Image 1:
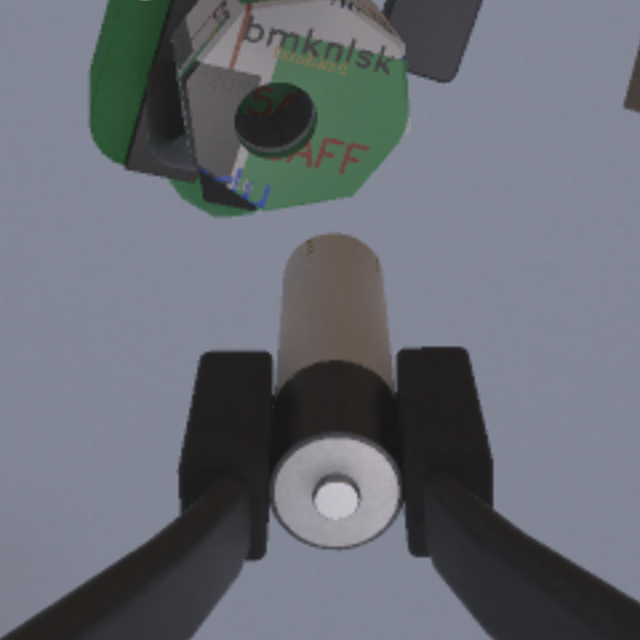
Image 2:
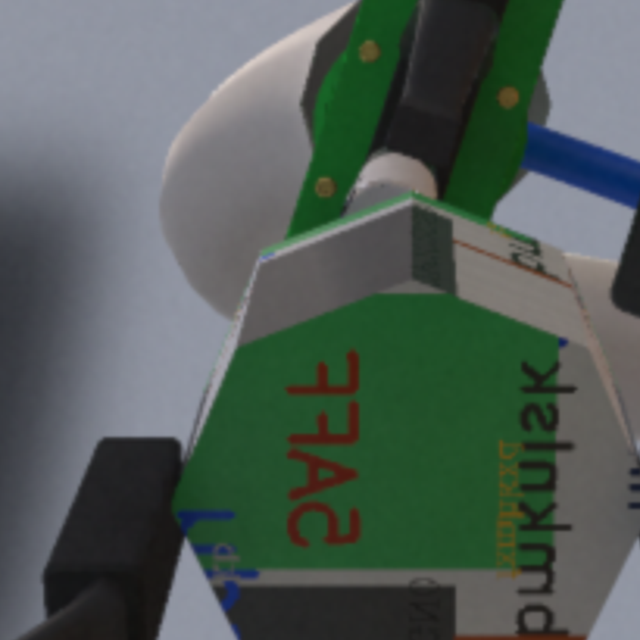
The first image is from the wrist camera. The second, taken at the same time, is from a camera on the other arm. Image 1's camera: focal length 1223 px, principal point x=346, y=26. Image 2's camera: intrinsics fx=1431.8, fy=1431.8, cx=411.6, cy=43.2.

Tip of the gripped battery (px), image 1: x=333, y=278
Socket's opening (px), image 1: x=275, y=121
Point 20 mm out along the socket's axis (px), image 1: x=292, y=167
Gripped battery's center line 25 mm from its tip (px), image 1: x=334, y=368
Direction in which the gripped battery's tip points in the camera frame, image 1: [-0.02, -0.24, 0.97]
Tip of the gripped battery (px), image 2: x=385, y=227
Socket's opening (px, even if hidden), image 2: x=377, y=410
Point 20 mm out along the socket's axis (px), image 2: x=381, y=333
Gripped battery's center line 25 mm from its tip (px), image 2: x=393, y=202
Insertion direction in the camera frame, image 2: [0.00, 0.23, -0.97]
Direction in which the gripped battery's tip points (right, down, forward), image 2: [-0.03, 0.04, -1.00]
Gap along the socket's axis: 56.9 mm
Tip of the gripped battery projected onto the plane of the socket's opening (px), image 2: x=376, y=410
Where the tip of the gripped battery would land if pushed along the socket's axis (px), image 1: x=275, y=121

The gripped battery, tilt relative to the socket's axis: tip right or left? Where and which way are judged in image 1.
Right

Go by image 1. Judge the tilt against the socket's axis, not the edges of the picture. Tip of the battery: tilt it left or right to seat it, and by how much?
Left by 8°

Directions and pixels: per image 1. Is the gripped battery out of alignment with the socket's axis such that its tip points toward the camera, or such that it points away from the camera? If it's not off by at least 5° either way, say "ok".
Away
